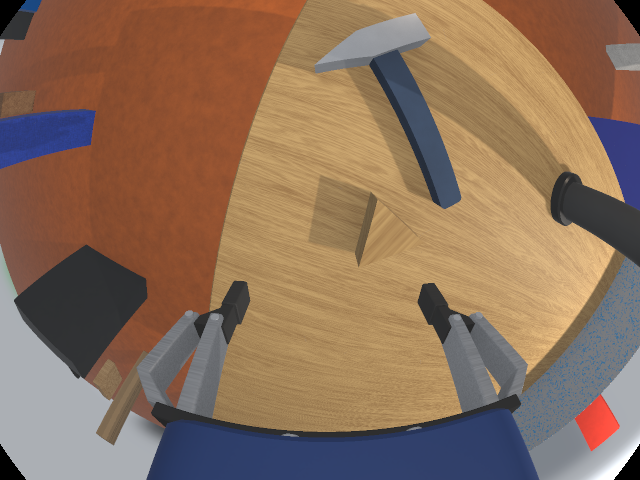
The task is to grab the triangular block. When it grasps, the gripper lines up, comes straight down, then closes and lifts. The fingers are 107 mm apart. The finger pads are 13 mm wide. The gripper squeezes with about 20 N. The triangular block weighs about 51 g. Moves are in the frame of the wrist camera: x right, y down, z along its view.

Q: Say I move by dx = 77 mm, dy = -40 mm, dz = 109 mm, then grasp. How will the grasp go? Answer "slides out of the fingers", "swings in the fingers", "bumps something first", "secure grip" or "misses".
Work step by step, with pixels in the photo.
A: Open fingertips: (351, 232) and (441, 235)
Their height above the table: 21 mm
Way in: clear.
The fingers overlap it by 14 mm from their tips.
Width at the pads: 65 mm
Once gripped, the pads press on it head-on.
Weight: about 51 g
Center of mass: (383, 231), 11 mm horizontally from the middle of where it's gripped
The pads can hold that.
Answer: secure grip
